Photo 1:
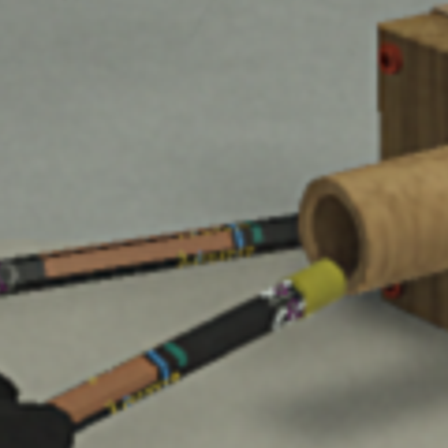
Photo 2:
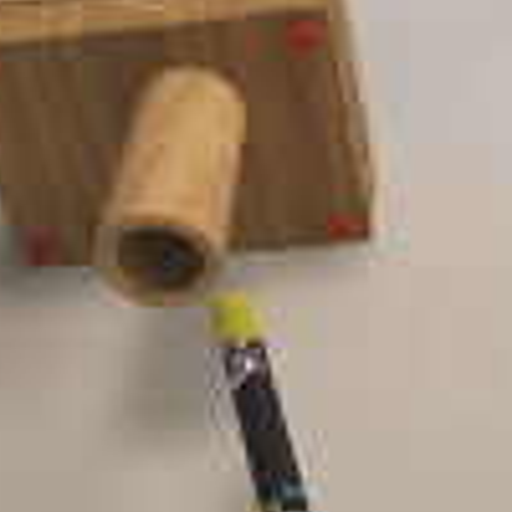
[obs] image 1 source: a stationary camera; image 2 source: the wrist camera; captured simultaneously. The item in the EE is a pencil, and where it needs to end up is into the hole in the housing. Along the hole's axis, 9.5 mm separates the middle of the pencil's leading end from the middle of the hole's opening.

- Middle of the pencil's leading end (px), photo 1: (332, 278)
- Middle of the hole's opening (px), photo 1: (332, 236)
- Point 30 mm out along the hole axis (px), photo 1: (185, 274)
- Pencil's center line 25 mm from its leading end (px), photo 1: (233, 329)
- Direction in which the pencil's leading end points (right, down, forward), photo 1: [0.52, -0.37, 0.77]
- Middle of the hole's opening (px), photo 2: (157, 263)
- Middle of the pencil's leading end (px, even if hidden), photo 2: (232, 305)
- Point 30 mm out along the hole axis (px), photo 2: (130, 397)
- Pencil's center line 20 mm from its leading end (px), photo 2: (255, 397)
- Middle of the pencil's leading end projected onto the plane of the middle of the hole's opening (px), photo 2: (237, 265)
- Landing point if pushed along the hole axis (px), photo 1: (378, 266)

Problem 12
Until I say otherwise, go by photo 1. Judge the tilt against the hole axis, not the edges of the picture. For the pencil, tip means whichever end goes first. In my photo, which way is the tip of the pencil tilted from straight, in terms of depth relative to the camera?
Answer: Away from the camera

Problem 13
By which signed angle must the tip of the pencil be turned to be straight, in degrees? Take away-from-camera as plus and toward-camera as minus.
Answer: -12°

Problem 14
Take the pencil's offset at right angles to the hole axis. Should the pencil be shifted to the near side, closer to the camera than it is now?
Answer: No

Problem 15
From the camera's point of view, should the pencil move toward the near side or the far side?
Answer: Toward the far side.

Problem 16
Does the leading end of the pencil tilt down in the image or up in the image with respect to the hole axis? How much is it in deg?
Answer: 9° up

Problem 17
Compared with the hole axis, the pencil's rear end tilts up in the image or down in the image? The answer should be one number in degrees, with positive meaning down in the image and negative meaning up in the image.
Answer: 9

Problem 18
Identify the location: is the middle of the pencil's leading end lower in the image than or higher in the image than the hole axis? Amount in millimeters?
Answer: 6.9 mm lower

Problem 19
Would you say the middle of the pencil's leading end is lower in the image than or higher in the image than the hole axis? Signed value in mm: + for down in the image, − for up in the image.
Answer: 6.9
